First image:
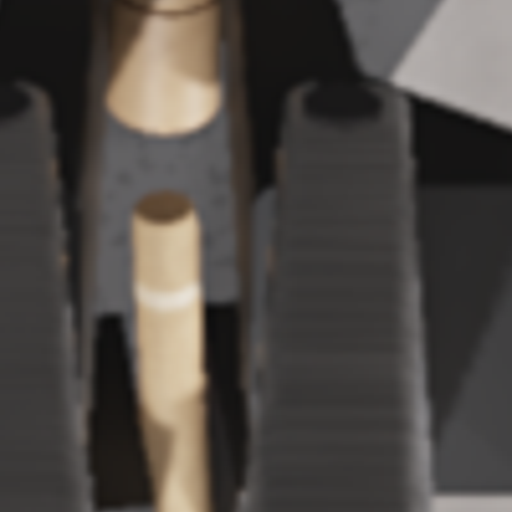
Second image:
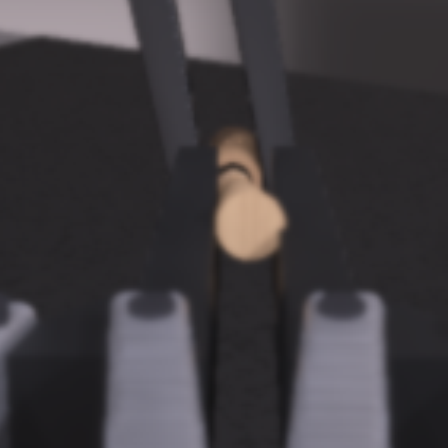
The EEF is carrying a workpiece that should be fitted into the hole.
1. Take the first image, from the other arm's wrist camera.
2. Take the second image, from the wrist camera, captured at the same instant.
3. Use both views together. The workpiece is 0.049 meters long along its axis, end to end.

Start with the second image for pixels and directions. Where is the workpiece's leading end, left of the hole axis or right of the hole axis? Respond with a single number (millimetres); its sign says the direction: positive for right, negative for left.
0.2
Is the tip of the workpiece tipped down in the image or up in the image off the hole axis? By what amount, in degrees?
down, 7.3°
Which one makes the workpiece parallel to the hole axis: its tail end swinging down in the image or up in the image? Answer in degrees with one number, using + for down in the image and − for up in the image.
7.3
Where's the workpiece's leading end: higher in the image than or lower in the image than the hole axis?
higher
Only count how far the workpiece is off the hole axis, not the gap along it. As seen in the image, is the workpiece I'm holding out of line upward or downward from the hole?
upward
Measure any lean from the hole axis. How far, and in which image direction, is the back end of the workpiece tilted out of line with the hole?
2.8° to the right
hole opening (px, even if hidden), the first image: (162, 95)
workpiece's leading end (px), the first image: (163, 207)
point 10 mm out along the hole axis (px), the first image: (158, 193)
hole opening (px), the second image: (232, 182)
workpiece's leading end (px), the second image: (233, 187)
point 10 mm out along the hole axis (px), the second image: (231, 196)
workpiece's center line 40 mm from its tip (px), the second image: (246, 216)
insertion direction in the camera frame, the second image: [0.02, -0.06, 1.00]
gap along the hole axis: 10.3 mm
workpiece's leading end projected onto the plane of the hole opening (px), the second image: (233, 173)
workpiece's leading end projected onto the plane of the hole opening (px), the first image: (168, 106)
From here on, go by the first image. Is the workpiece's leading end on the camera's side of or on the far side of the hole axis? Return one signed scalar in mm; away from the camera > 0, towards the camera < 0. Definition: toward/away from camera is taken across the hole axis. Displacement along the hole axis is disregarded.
-1.3
